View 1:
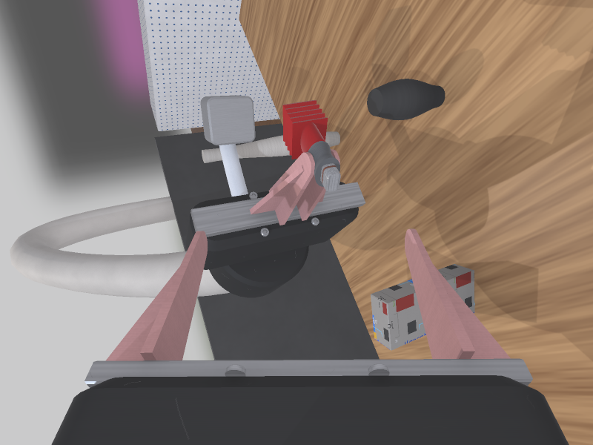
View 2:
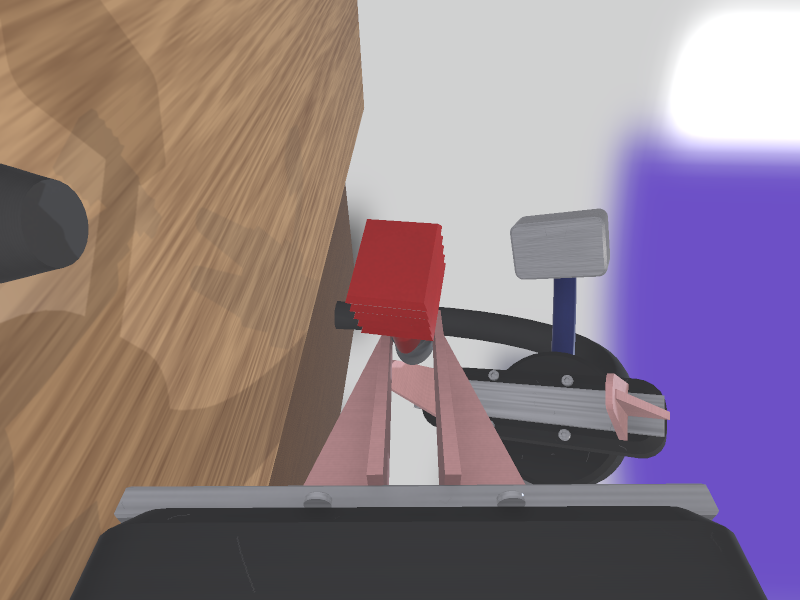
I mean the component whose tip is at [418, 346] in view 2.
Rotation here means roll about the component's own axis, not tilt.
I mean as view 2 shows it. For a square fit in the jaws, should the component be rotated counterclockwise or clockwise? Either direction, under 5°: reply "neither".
Counterclockwise
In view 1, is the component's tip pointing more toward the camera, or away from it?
Toward
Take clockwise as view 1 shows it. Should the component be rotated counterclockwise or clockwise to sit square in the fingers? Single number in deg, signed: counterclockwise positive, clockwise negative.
-10.2
